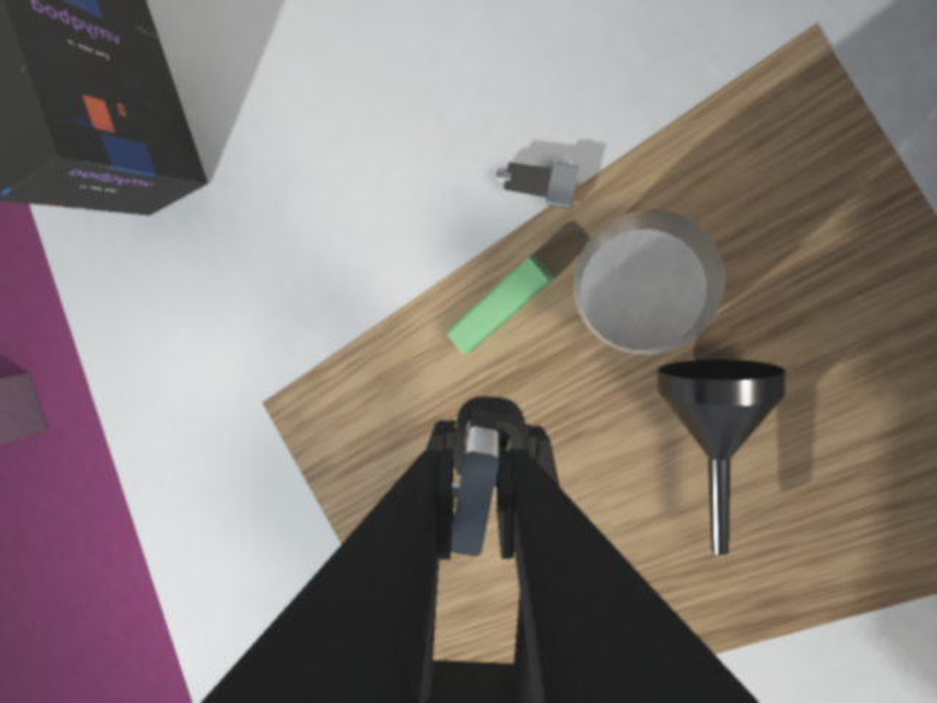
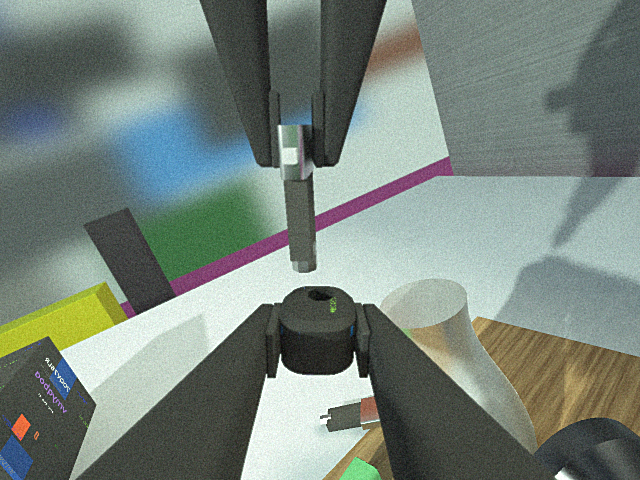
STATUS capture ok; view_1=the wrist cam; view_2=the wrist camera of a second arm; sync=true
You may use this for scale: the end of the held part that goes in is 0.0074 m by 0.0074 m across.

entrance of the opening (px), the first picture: [495, 439]
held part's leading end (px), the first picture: [480, 428]
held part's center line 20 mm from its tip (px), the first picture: [477, 458]
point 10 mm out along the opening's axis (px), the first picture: [497, 454]
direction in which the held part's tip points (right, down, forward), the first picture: [0.04, -0.19, 0.98]
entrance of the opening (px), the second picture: [320, 294]
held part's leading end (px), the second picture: [305, 268]
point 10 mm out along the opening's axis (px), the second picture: [320, 264]
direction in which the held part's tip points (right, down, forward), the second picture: [0.04, 0.95, 0.31]
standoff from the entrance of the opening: 6.1 mm
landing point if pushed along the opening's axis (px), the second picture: [305, 285]
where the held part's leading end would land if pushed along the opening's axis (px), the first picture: [480, 420]
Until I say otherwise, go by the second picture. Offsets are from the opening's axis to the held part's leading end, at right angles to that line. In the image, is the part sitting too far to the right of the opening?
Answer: No
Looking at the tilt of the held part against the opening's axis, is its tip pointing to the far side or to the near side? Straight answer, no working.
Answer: near side
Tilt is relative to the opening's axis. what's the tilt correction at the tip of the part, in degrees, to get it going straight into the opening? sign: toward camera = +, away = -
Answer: -2°
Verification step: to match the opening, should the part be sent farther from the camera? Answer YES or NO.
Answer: NO
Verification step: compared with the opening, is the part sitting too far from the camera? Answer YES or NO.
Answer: YES
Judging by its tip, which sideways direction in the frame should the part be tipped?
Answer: Left
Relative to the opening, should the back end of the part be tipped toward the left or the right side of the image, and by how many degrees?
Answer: Toward the right side, 3 degrees
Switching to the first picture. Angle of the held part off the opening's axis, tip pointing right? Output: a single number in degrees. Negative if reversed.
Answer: +3
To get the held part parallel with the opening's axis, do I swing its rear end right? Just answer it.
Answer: yes
